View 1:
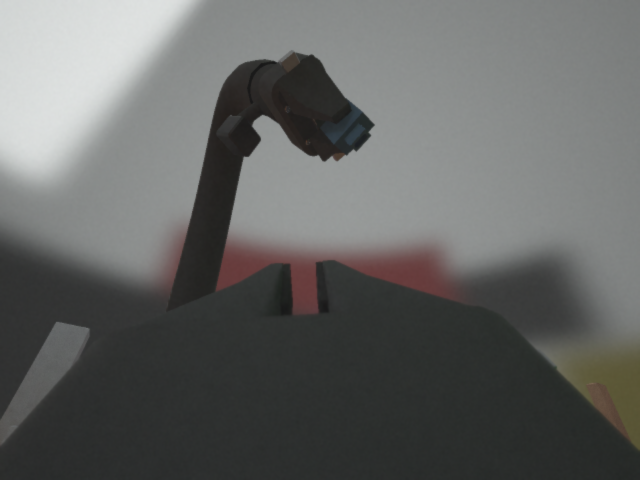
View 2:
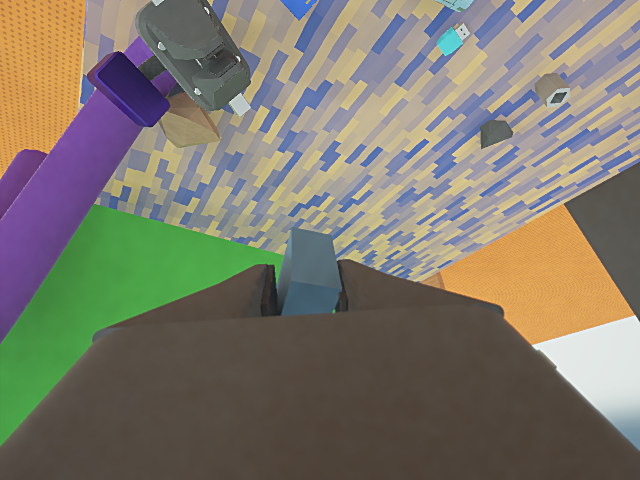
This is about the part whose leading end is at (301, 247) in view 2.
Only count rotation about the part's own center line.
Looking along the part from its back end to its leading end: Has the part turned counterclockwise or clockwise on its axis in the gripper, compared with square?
Clockwise
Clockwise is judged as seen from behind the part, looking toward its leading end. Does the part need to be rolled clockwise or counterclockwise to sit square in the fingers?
Counterclockwise
